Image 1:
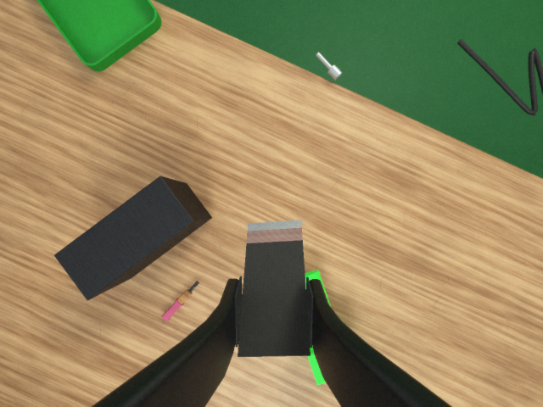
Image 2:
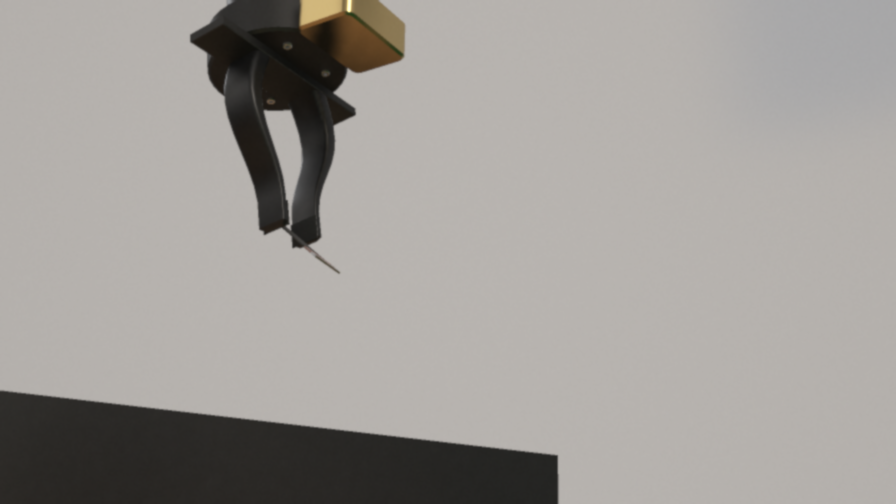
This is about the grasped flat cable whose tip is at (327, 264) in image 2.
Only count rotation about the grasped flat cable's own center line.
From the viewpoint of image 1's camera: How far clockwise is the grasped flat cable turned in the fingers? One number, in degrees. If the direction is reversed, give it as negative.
-6.9
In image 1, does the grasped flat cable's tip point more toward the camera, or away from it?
away
